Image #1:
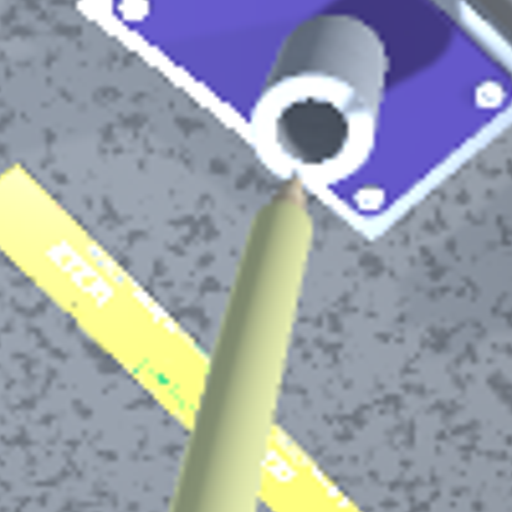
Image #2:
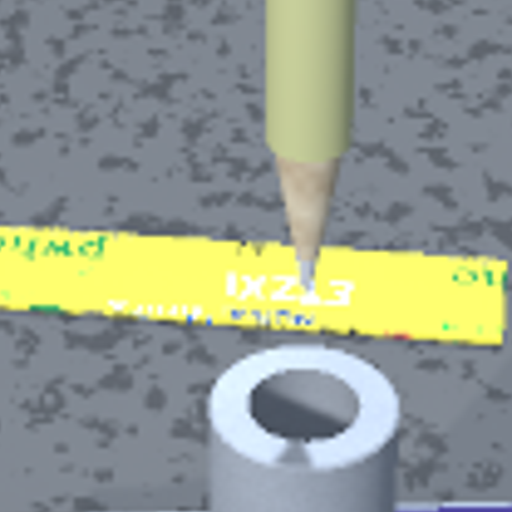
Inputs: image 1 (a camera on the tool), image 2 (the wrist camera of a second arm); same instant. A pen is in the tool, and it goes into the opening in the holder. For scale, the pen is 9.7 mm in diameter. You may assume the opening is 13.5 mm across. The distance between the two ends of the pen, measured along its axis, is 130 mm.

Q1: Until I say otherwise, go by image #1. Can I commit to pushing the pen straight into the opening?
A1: Yes. It's lined up and straight, so guide it straight in.
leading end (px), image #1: (297, 171)
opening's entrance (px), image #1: (311, 131)
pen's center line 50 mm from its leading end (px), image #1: (256, 323)
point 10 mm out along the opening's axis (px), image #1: (305, 152)
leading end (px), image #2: (306, 290)
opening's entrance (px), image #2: (303, 404)
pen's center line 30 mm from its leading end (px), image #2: (310, 76)
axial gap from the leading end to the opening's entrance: 16.8 mm
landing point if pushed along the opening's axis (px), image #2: (304, 399)
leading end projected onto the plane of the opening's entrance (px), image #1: (308, 134)
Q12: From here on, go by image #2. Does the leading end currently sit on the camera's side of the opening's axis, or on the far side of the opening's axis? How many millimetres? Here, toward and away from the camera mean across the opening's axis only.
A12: far side, 0.9 mm
